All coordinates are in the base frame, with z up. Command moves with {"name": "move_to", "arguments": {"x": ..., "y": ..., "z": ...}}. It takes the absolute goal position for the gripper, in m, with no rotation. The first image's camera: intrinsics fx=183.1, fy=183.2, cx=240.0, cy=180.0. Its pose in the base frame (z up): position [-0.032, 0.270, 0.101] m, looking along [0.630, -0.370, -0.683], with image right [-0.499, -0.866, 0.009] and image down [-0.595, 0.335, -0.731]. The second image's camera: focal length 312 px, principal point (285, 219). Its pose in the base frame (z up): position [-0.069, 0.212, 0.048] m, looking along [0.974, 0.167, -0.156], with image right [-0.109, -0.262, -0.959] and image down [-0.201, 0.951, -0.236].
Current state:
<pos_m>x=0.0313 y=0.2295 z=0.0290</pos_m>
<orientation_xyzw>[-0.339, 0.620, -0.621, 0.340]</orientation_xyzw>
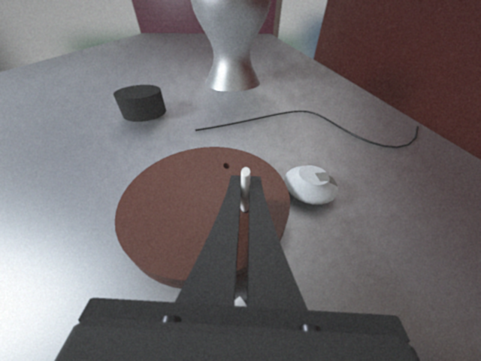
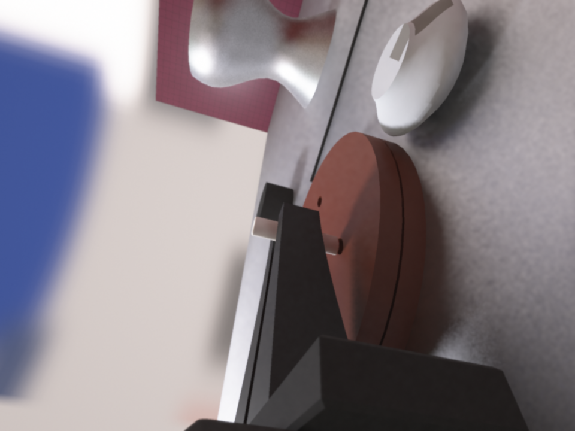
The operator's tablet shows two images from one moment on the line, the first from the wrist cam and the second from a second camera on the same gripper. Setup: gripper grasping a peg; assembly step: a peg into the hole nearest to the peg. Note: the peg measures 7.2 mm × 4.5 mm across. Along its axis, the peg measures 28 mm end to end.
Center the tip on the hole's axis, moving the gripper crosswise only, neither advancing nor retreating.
{"name": "move_to", "arguments": {"x": 0.0315, "y": 0.2294, "z": 0.0290}}
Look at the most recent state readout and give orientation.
[-0.339, 0.620, -0.621, 0.340]
